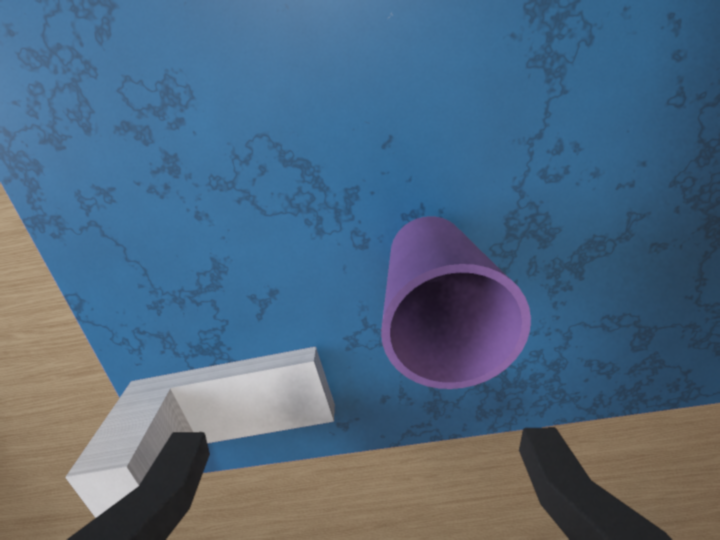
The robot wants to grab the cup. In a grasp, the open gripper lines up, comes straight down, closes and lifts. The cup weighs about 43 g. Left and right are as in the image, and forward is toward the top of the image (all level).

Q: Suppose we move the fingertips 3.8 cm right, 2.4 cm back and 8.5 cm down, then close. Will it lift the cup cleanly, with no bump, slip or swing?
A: No.

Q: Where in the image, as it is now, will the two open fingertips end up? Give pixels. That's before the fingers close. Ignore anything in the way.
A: (345, 341) and (534, 339)
